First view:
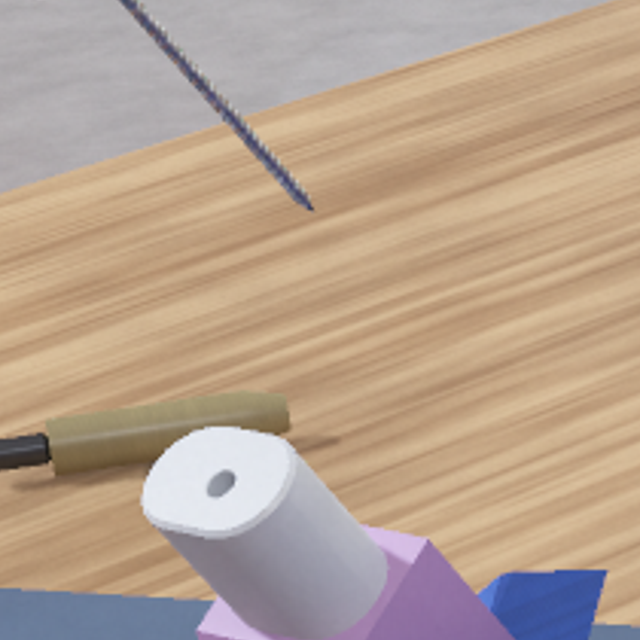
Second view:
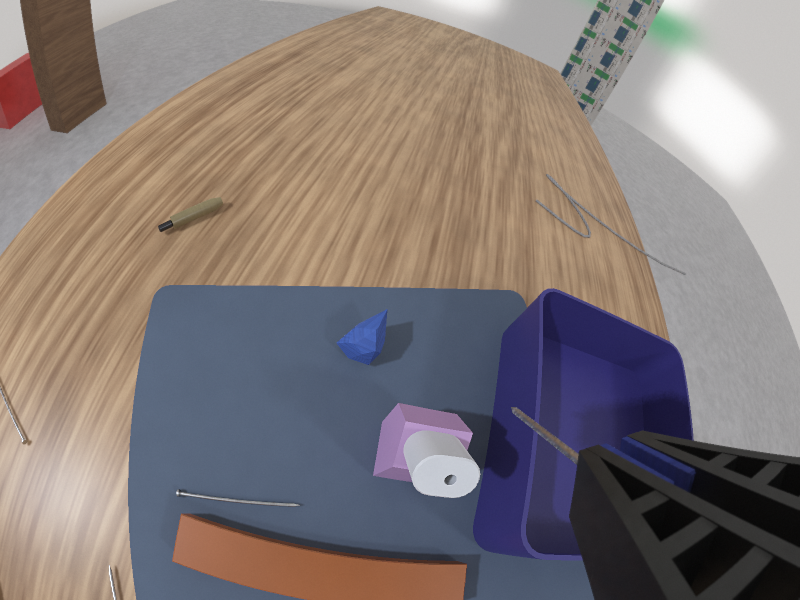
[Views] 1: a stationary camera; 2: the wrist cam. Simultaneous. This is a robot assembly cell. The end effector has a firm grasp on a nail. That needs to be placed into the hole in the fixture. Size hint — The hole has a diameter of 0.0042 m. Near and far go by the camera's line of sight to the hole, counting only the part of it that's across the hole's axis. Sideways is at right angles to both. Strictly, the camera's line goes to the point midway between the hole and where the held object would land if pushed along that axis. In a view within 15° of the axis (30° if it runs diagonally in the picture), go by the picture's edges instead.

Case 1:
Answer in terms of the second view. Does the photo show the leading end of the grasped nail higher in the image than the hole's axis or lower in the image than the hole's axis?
Higher
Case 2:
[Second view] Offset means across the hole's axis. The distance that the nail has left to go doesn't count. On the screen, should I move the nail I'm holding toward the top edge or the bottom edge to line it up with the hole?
bottom
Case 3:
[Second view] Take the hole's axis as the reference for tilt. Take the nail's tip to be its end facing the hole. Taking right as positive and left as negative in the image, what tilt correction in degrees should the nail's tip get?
-3°
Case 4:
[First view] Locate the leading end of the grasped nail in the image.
(314, 211)
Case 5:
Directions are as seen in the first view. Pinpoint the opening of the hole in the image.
(220, 483)
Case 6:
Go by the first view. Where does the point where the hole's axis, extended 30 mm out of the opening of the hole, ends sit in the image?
(85, 333)
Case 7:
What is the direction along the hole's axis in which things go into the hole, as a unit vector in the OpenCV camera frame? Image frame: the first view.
[0.39, 0.55, 0.74]
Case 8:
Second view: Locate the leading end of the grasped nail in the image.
(511, 407)
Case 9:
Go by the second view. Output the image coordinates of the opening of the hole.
(450, 480)
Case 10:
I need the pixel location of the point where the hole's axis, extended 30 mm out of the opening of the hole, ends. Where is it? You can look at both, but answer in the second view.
(479, 533)
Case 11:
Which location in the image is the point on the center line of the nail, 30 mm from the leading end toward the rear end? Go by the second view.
(564, 449)
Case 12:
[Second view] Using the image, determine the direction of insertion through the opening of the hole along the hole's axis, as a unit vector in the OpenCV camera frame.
[-0.12, -0.01, 0.99]
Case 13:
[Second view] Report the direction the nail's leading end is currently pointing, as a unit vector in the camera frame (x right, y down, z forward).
[-0.07, -0.01, 1.00]
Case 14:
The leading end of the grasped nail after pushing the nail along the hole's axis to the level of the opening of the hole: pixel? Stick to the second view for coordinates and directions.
(491, 393)
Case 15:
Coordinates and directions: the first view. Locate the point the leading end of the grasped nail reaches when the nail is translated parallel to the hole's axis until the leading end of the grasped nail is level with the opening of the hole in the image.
(375, 287)
